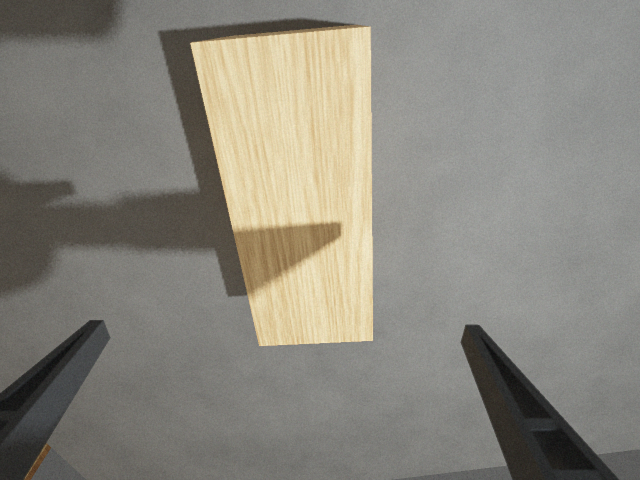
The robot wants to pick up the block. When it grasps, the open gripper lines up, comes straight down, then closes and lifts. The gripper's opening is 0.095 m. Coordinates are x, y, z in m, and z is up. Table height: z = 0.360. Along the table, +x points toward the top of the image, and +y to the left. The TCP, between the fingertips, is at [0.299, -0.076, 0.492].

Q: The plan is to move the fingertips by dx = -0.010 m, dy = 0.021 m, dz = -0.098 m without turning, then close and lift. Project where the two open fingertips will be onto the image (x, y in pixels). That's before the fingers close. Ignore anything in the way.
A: [169, 204] and [355, 206]

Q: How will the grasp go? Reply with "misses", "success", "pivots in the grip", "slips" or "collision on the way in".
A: collision on the way in

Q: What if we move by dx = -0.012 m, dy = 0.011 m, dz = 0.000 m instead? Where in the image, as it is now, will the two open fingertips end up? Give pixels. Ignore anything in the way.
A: [81, 359] and [415, 364]

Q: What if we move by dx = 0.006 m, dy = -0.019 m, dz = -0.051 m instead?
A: [219, 221] and [472, 224]

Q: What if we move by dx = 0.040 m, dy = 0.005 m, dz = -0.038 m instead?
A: [115, 141] and [431, 144]

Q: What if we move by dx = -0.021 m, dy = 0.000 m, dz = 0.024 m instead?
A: [82, 461] and [477, 467]

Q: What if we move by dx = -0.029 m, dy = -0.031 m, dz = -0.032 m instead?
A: [253, 326] and [504, 329]

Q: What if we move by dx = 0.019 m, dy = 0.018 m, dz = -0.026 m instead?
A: [74, 219] and [389, 223]

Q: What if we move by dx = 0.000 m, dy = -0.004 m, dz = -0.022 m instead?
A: [155, 279] and [454, 283]

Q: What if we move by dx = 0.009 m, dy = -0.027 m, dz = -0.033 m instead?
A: [230, 238] and [519, 241]
